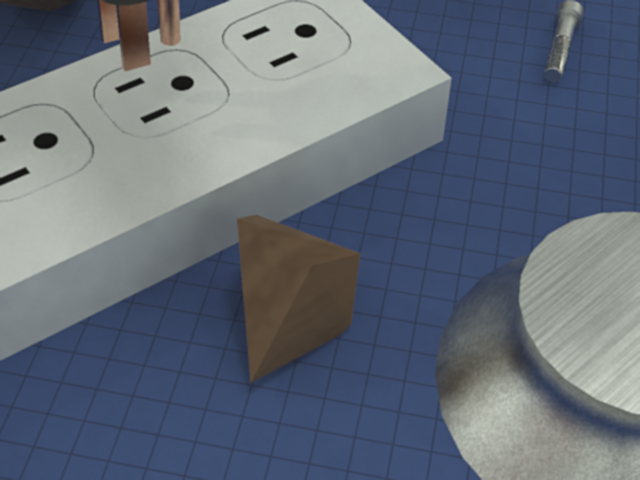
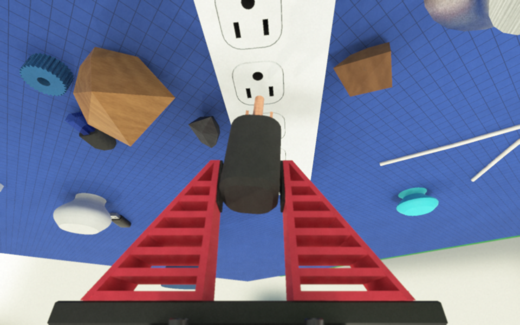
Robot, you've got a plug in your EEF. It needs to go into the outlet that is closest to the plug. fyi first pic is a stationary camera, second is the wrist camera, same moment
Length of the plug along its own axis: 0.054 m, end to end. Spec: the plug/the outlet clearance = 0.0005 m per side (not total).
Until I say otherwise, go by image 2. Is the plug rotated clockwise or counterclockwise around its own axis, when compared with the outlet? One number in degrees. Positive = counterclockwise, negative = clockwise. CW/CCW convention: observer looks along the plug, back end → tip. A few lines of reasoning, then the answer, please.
Across its tip, its midline runs from (245, 106) to (273, 108)
Matched to the outlet, that would run from (246, 108) to (273, 107)
So it's rolled about 6° clockwise
Answer: -6

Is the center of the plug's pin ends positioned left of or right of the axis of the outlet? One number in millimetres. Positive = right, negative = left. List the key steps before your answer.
Tip at (259, 107), outlet at (258, 85)
Gap along the axis ≈ 14.7 mm
Pushed straight in, it lands at (259, 88)
Its miss has a component of 0.6 px right
Scale that way ≈ 1.83 px/mm
Offset = 0.6 / 1.83 = 0.3 mm
Answer: 0.3

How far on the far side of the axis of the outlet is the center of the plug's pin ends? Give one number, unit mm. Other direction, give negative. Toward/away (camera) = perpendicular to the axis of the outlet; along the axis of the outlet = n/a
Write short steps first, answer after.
Image 2: tip at (259, 107), outlet at (258, 85)
Image 1: tip at (147, 47), outlet at (161, 92)
Let g be the gap along the axis, d the offset away from image 2's camera, and s the offset to the right in image 2
s ≈ 0.3 mm
In image 2 it looks 11.2 mm out along the axis: 0.65 g + 0.76 d = 11.2
In image 1 it looks 10.4 mm out along the axis: 0.75 g - 0.21 d - 0.62 s = 10.4
Solving: g = 14.7 mm, d = 2.2 mm
Answer: 2.2

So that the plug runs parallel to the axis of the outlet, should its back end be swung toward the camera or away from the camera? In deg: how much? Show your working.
If it were straight, the plug would be seen about 45° from end-on
It's seen about 42° from end-on
Its back end leans 45 - 42 = 3° toward the camera, so its tip points away from the camera
Answer: away, 3 degrees

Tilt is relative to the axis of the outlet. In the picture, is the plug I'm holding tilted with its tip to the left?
No

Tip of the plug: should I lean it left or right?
Left.
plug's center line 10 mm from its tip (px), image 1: (144, 10)
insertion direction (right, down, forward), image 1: [-0.02, 0.66, 0.76]
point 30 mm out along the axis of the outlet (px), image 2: (258, 127)
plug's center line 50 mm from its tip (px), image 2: (250, 191)
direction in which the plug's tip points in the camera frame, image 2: [0.08, -0.80, 0.60]
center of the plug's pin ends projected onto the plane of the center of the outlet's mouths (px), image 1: (153, 95)

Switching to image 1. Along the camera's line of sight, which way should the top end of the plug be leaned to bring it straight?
Toward the camera

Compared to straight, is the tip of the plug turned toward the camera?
Yes
